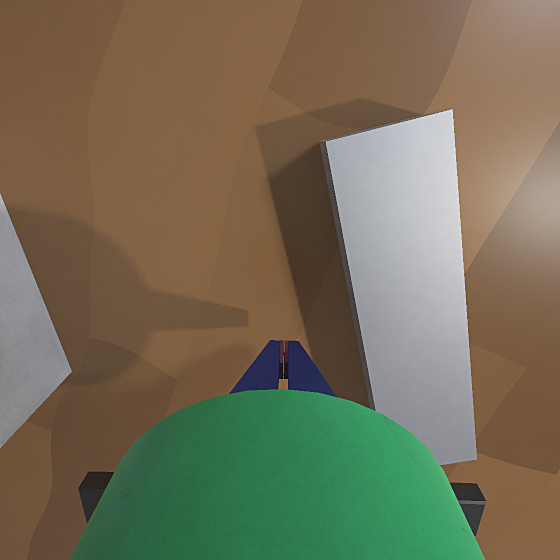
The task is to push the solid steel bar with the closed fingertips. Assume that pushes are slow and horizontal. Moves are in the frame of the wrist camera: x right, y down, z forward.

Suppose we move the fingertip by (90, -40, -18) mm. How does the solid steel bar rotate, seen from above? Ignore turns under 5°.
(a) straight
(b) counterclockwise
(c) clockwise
c

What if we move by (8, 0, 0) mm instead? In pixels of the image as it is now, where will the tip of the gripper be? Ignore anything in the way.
(301, 348)

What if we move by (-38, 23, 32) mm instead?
(212, 378)
